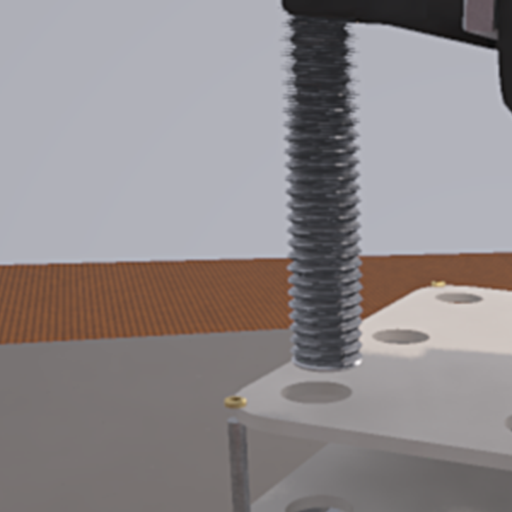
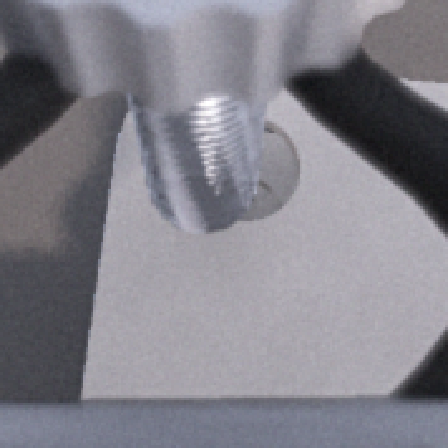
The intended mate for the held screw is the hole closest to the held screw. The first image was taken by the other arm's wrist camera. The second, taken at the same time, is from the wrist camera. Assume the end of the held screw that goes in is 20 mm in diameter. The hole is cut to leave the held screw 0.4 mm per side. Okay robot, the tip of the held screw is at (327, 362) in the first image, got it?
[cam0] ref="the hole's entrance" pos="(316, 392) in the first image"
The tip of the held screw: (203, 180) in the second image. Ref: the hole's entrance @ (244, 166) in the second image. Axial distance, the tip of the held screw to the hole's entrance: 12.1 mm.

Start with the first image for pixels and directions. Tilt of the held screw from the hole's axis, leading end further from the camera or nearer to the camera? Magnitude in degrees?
further, 1 deg
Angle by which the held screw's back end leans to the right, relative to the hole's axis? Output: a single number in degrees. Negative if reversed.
0
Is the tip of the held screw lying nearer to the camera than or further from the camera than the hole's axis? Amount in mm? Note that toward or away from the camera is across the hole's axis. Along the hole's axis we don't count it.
nearer, 10 mm
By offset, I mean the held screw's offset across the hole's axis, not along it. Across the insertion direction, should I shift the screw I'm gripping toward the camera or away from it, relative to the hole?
I should shift it away from the camera.
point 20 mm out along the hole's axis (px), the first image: (315, 325)
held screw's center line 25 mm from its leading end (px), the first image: (325, 274)
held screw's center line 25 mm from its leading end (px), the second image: (200, 133)
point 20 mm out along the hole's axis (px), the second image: (249, 130)
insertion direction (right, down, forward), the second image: [0.01, 0.49, 0.87]
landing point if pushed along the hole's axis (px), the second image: (202, 199)
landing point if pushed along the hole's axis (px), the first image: (328, 402)
